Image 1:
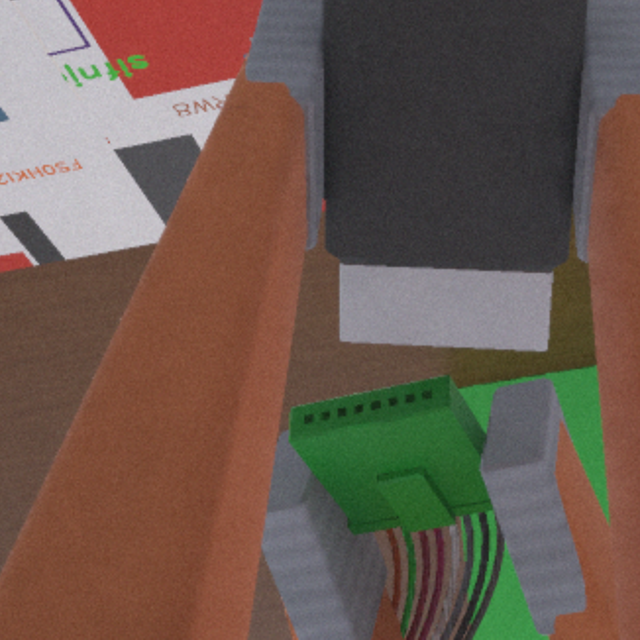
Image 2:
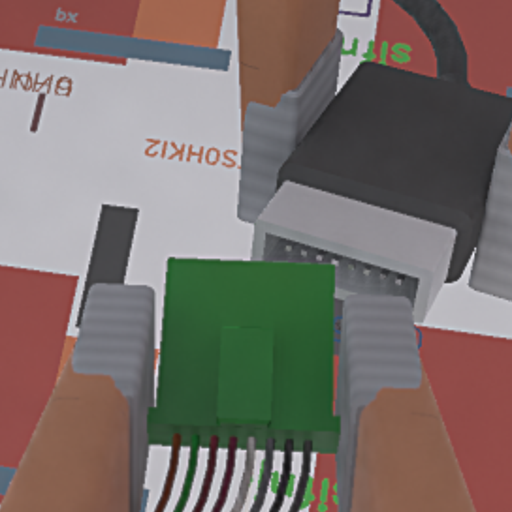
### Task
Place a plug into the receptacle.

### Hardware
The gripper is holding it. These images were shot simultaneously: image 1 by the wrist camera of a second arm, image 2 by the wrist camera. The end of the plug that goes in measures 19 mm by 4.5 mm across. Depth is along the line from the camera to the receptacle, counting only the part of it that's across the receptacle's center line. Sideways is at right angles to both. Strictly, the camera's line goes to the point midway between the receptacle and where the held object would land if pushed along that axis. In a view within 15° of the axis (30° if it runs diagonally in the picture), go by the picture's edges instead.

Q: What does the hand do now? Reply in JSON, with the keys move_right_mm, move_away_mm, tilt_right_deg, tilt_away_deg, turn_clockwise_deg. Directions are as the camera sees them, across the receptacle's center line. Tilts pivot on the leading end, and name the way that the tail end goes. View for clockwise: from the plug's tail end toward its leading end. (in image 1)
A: {"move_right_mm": 8.2, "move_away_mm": 2.9, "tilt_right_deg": -21, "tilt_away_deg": -20, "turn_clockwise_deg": 0}

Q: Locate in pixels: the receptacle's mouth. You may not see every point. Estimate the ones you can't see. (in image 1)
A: (443, 325)

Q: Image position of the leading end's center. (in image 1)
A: (367, 407)

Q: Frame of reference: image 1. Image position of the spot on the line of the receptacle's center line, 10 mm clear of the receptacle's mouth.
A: (441, 399)

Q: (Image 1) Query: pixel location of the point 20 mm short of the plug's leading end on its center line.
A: (427, 493)

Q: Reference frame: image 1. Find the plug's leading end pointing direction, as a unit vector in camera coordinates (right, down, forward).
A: [-0.38, -0.66, -0.65]

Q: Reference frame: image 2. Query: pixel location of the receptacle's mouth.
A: (338, 271)

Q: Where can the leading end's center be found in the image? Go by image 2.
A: (250, 270)

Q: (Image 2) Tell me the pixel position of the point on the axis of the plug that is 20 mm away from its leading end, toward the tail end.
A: (243, 421)

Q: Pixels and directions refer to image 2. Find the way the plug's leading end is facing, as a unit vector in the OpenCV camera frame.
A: [0.06, -0.85, 0.52]

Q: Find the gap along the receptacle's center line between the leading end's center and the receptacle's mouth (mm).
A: 9.2 mm

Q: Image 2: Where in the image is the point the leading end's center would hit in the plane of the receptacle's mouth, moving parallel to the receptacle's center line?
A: (278, 230)

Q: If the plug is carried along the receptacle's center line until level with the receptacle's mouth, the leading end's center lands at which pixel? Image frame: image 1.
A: (367, 338)

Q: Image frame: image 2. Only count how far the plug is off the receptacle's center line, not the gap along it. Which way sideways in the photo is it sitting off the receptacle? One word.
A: left

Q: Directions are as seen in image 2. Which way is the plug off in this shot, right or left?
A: It's off to the left.

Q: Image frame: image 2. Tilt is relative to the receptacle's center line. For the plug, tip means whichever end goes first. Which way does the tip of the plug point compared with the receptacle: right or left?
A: Left

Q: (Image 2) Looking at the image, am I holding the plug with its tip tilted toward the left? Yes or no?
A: Yes
